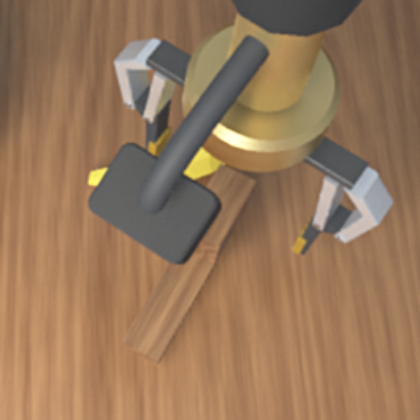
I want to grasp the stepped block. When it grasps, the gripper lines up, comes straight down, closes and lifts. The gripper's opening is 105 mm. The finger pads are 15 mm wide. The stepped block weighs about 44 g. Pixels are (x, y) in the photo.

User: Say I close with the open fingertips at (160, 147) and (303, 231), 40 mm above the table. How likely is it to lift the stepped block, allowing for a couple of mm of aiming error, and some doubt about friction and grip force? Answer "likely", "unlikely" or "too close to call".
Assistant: too close to call
